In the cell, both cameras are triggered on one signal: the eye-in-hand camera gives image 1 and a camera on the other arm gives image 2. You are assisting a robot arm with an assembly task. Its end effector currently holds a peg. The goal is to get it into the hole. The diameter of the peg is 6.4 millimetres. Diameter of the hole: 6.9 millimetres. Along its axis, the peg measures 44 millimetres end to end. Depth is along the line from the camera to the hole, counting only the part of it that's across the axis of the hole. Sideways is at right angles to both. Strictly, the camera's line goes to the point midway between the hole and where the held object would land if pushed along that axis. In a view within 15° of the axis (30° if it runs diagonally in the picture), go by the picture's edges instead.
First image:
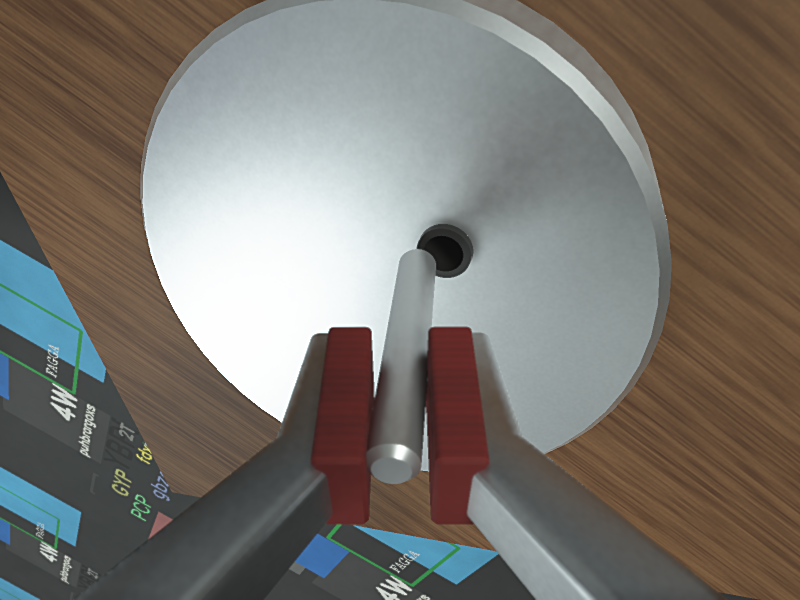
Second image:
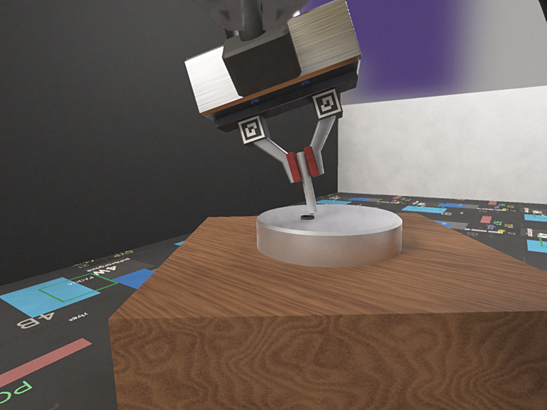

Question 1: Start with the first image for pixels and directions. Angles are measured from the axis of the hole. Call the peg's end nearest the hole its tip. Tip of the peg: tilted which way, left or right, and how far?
10.6° to the left
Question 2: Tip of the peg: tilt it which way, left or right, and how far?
10.6° to the right
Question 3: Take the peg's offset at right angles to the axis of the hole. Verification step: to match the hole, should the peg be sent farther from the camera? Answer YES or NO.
NO
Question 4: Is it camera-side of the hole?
No.
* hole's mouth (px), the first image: (443, 253)
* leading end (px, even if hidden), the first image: (417, 262)
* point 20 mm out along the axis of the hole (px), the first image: (412, 320)
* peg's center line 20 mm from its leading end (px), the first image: (408, 334)
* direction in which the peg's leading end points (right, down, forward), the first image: [0.09, -0.57, 0.82]
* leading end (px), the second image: (313, 213)
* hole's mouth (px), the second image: (307, 216)
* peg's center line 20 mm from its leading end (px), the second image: (307, 185)
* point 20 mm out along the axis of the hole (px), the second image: (307, 187)
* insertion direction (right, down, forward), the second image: [0.02, 0.99, 0.16]
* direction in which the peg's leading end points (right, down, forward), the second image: [0.21, 0.97, 0.12]
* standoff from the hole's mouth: 1.5 mm
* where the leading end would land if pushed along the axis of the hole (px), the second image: (313, 215)
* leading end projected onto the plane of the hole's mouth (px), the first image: (420, 258)
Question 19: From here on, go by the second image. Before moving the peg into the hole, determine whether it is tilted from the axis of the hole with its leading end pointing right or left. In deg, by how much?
right, 11.2°
